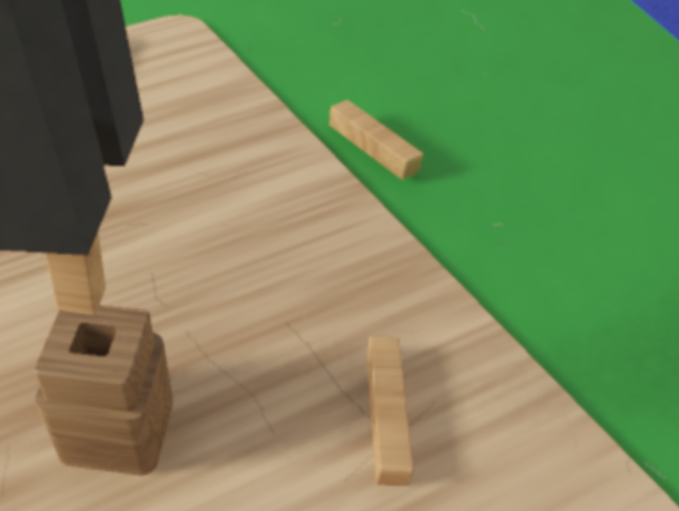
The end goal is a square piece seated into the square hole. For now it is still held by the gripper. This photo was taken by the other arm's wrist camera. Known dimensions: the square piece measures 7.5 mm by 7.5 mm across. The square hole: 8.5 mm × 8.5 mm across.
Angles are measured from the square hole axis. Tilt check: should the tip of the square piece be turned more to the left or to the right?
right
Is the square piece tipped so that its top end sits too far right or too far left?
right
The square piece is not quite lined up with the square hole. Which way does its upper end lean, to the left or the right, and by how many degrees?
To the right, 4°
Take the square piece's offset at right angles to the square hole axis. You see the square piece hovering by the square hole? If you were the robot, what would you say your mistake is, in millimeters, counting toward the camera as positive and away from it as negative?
+4 mm
